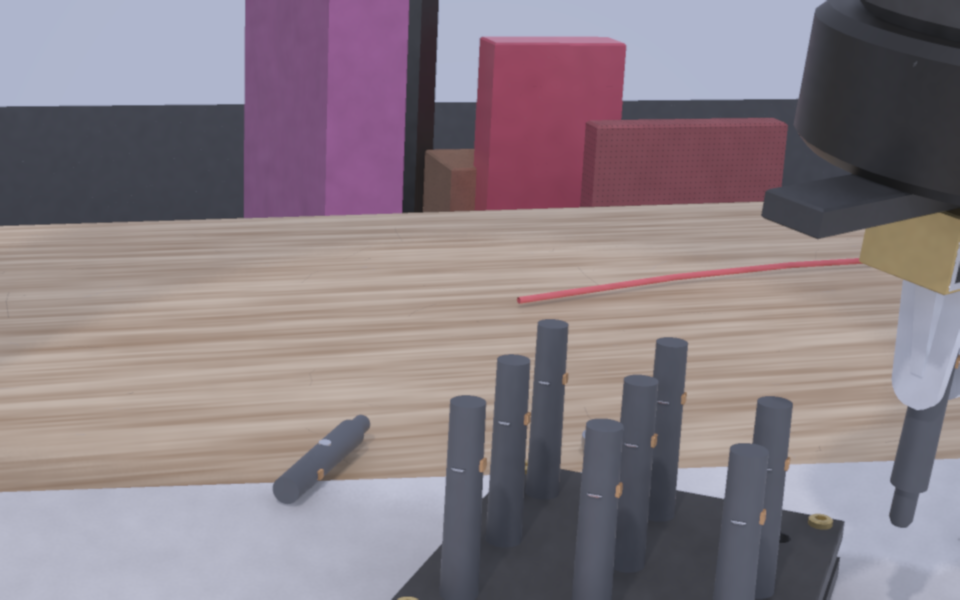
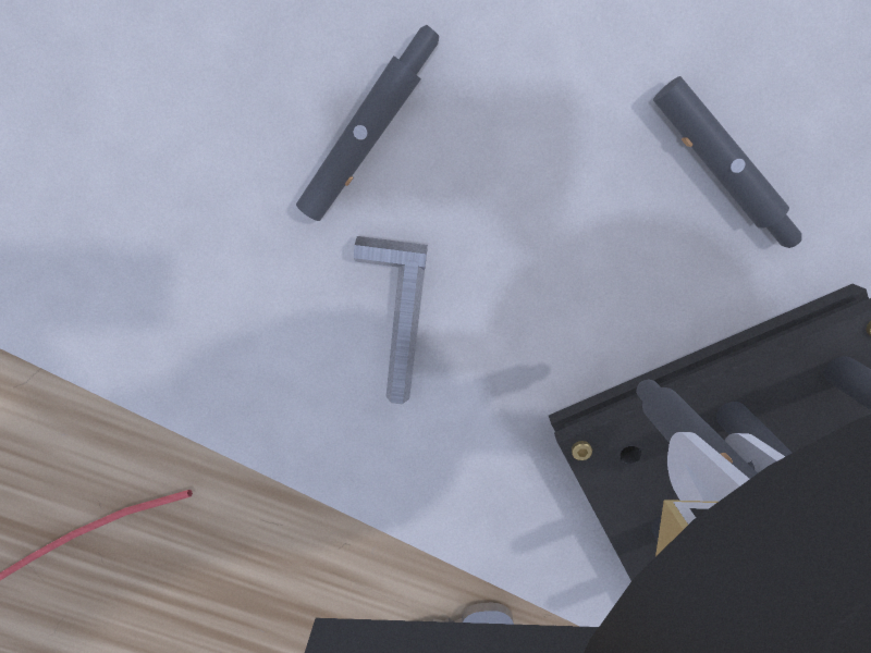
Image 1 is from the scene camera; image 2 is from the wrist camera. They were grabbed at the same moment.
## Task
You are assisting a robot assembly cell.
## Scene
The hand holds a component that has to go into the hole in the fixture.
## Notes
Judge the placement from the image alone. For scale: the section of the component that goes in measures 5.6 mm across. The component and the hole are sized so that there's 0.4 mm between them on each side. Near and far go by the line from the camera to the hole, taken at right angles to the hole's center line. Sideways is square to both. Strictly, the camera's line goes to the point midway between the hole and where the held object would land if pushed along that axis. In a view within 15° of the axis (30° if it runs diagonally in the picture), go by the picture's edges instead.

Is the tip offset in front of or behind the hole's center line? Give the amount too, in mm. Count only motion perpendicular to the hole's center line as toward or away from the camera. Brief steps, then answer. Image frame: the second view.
The second view: tip at (645, 387), hole at (630, 455)
The first view: tip at (899, 523), hole at (777, 537)
Let g be the gap along the axis, d the offset away from the second view's camera, and s the offset to the right in the second view
s ≈ 13.0 mm
In the second view it looks -13.5 mm out along the axis: 0.63 g + 0.78 d - 0.05 s = -13.5
In the first view it looks 7.0 mm out along the axis: 0.91 g + 0.01 d - 0.41 s = 7.0
Solving: g = 13.9 mm, d = -27.7 mm
So: 27.7 mm in front
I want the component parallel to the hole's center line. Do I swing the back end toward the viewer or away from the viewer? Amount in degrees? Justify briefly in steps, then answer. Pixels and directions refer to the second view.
If it were straight, the component would be seen about 34° from end-on
It's seen about 30° from end-on
Its back end leans 34 - 30 = 4° toward the viewer, so its tip points away from the viewer
So: 4 degrees away
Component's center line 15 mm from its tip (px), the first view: (913, 466)
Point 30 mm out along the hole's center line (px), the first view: (790, 424)
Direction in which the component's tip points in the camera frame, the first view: [-0.11, 0.93, 0.36]
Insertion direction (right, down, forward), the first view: [-0.05, 0.96, 0.29]
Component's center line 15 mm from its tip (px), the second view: (668, 412)
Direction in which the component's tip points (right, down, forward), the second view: [0.03, -0.27, 0.96]
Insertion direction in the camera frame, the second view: [0.03, -0.36, 0.93]
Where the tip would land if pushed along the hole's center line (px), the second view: (628, 364)
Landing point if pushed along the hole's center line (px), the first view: (892, 577)
